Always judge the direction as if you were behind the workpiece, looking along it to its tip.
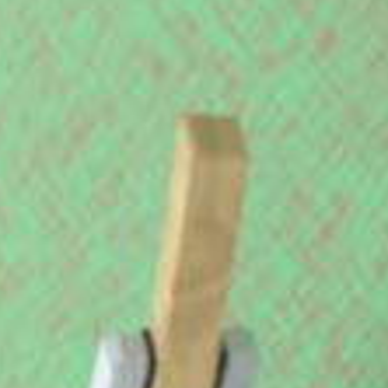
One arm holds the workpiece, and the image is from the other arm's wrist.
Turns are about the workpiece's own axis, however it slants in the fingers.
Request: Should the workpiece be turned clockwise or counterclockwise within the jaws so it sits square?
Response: clockwise
